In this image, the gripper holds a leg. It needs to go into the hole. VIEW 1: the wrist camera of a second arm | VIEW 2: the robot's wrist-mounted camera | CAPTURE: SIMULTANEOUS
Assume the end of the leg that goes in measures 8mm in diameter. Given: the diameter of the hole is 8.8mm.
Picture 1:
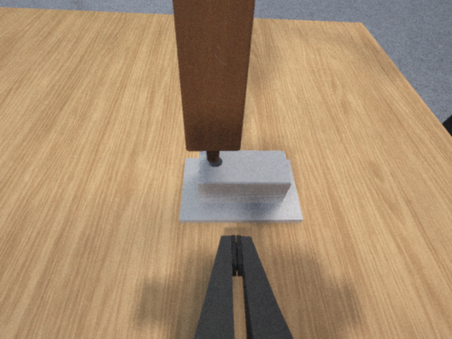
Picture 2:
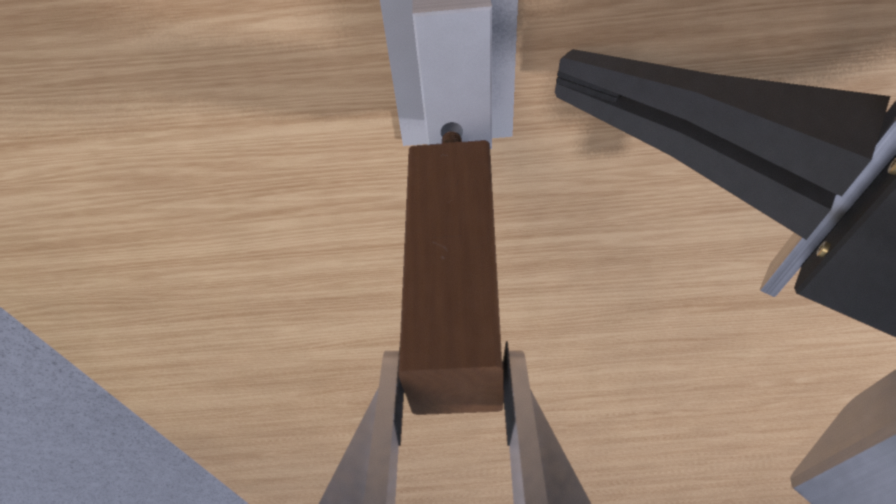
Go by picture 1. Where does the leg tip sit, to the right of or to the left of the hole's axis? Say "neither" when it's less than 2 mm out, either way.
neither

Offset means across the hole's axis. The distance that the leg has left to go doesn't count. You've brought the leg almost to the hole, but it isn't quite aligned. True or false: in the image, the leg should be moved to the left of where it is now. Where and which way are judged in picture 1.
False

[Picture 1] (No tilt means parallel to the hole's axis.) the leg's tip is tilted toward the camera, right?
yes

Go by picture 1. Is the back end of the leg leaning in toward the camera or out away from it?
away
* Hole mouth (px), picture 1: (215, 161)
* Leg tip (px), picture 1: (212, 158)
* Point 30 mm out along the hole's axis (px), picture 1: (215, 125)
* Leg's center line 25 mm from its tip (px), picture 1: (213, 126)
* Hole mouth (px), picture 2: (451, 131)
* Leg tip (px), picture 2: (451, 139)
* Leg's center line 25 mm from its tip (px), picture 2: (452, 181)
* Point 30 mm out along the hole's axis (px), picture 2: (456, 182)
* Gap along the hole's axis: 2.8 mm
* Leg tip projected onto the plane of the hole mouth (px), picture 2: (451, 135)
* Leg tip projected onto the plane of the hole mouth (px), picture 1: (212, 161)
